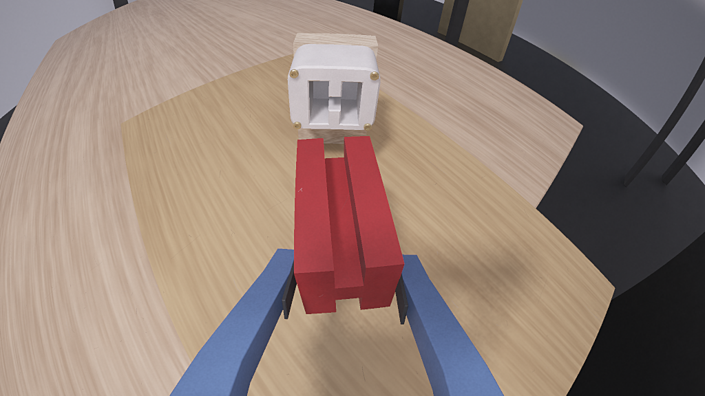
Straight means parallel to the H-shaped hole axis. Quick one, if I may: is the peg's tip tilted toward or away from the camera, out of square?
Away
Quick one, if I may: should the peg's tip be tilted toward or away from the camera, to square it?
Toward
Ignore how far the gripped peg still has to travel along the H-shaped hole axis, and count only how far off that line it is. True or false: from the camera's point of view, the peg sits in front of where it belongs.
True
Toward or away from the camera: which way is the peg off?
Toward the camera
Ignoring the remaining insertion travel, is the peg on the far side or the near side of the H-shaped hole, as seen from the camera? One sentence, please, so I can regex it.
It is on the near side.
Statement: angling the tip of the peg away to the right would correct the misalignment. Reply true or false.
true
